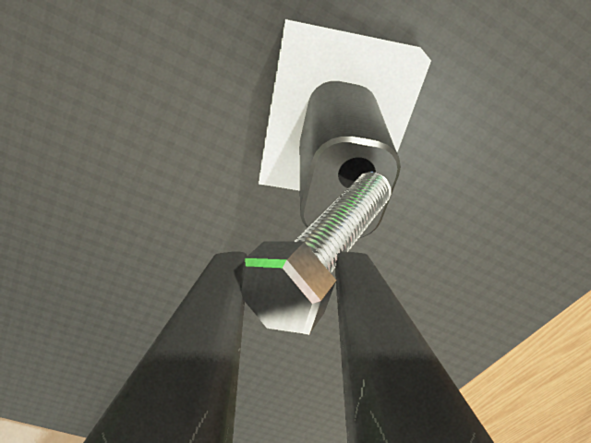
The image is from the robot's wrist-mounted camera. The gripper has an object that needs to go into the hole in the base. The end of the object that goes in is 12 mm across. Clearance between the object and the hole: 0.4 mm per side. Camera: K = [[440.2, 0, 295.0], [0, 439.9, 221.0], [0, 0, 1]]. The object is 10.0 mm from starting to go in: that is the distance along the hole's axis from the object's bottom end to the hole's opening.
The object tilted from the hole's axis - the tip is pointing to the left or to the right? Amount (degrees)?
26 degrees right
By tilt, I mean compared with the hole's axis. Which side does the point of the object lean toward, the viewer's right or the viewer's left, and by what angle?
The viewer's right, 26°
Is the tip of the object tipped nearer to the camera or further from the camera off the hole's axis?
further
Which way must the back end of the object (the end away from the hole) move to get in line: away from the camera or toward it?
Away from the camera
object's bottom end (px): (373, 188)
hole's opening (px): (356, 174)
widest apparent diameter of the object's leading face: 36 px
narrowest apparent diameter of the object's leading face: 31 px
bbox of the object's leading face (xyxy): [356, 171, 391, 204]
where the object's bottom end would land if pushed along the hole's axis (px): (369, 172)
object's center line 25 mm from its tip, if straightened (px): (386, 237)
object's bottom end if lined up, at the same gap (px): (360, 190)
